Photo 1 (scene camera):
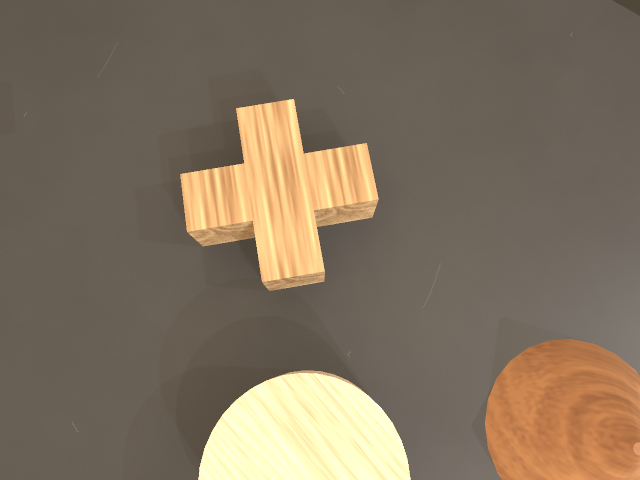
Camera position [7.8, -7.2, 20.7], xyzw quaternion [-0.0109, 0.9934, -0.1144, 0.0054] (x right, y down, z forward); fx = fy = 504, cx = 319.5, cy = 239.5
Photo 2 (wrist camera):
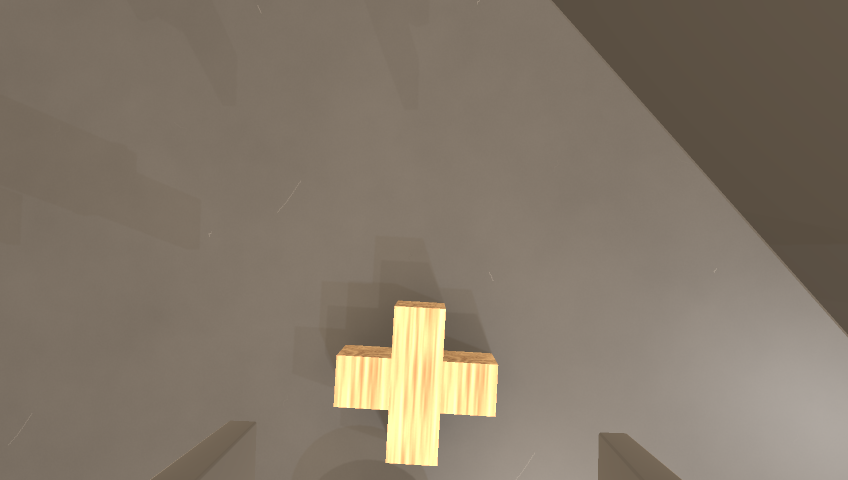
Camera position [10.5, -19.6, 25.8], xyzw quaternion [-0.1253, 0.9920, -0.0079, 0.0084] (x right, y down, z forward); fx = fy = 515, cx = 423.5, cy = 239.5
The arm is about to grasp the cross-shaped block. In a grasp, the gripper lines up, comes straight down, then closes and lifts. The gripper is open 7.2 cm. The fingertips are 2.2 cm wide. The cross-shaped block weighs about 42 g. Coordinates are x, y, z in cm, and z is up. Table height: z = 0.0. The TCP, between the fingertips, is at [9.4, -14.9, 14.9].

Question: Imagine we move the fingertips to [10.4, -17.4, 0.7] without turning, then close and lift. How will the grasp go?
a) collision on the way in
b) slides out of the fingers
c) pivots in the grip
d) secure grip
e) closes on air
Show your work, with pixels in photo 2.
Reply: Open fingertips: [347, 292] and [495, 296]
Their height above the table: 0.7 cm
Way in: clear.
The fingers overlap it by 1.9 cm from their tips.
Width at the pads: 2.2 cm
Once gripped, the pads press on it head-on.
Weight: about 42 g
Center of mass: [416, 378], 3.4 cm horizontally from the middle of where it's gripped
The pads can hold that.
Answer: d

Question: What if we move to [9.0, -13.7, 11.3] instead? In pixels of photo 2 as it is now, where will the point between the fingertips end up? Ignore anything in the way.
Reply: [428, 465]

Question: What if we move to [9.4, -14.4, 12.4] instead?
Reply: [421, 455]

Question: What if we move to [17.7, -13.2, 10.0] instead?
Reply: [149, 392]
